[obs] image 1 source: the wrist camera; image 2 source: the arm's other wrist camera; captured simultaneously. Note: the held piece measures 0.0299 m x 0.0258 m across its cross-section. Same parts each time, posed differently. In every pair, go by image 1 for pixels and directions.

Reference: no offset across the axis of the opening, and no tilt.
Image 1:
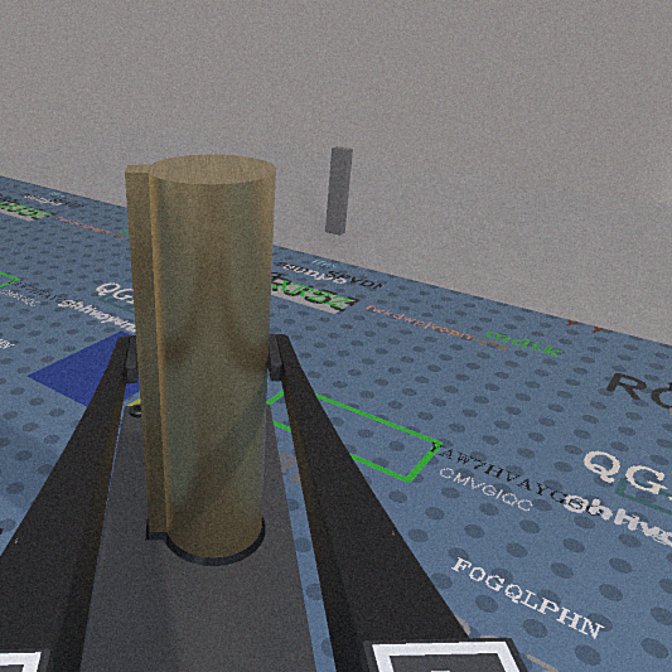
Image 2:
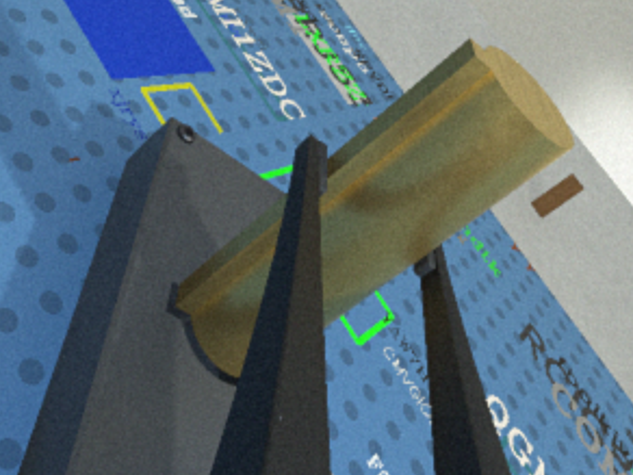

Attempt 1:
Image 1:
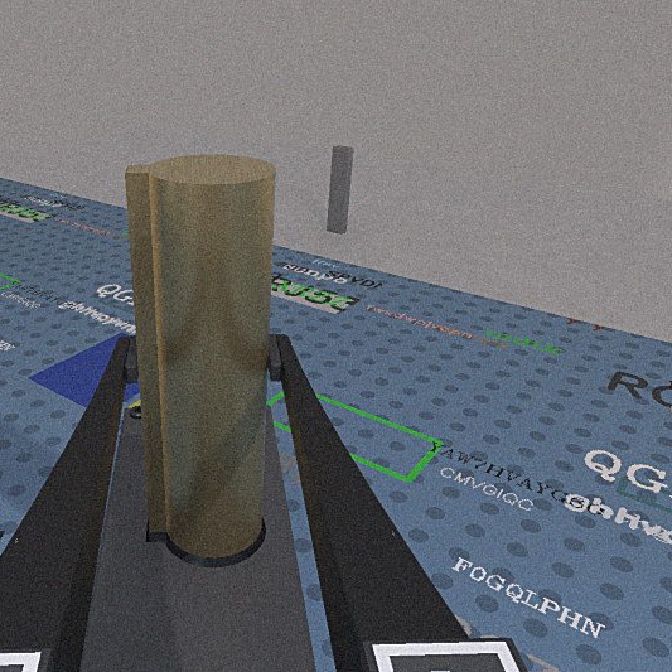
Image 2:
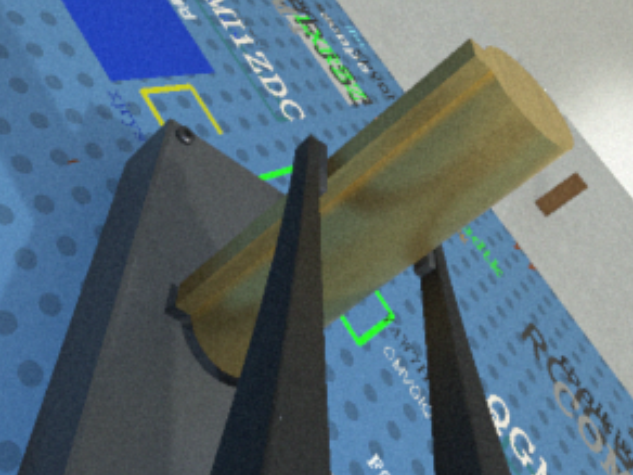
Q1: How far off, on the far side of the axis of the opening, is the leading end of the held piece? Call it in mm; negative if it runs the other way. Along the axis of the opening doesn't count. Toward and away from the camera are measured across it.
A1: 0
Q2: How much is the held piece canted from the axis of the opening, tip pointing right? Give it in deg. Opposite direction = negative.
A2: -0.4
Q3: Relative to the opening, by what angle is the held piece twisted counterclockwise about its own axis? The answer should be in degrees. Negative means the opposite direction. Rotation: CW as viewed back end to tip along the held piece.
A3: 0.0

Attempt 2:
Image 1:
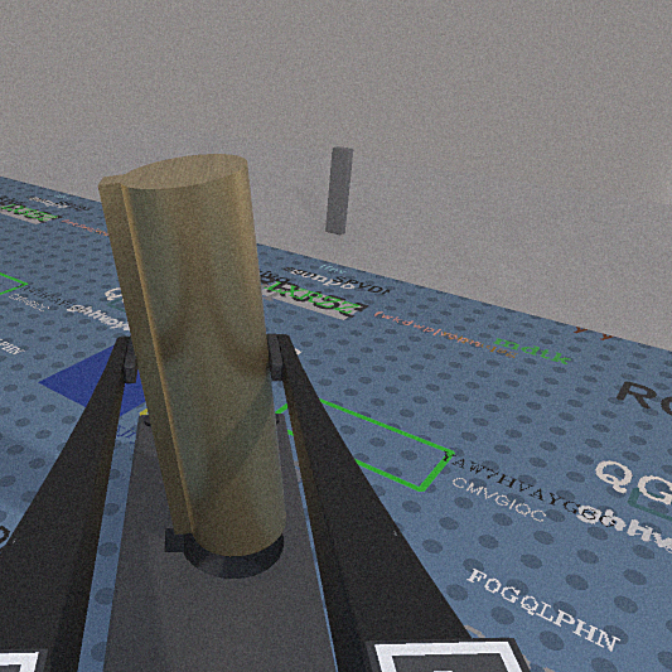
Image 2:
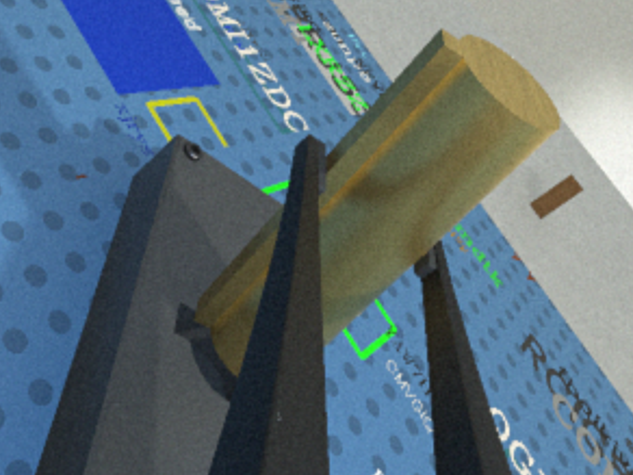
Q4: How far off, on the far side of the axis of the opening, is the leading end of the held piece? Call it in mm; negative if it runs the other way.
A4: 1
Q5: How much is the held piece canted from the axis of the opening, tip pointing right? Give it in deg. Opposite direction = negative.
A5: 7.7
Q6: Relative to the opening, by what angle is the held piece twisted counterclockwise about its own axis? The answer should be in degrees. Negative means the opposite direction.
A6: -2.8

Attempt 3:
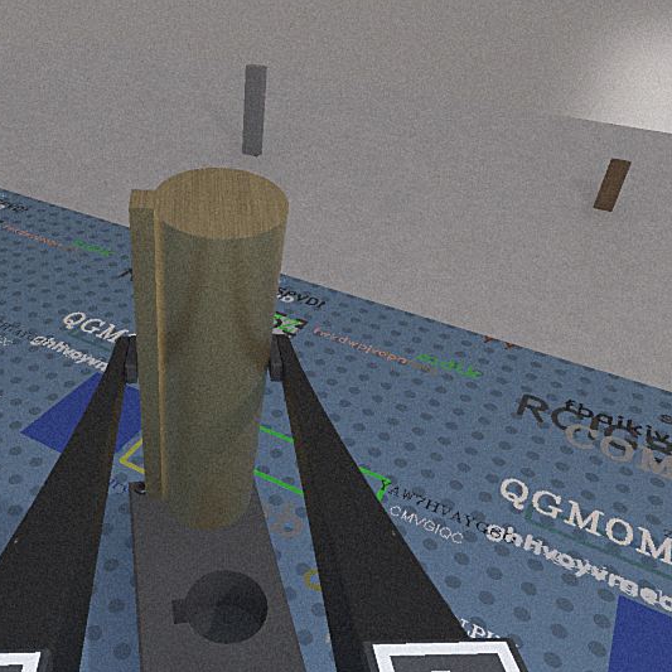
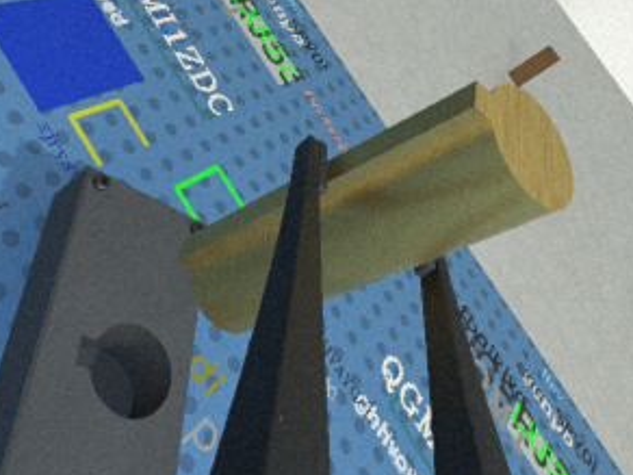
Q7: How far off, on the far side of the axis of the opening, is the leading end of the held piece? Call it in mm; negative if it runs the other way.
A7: -1
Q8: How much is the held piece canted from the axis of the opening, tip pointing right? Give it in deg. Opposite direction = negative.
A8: -1.4
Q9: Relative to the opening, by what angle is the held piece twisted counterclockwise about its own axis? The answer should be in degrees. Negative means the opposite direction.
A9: -7.5
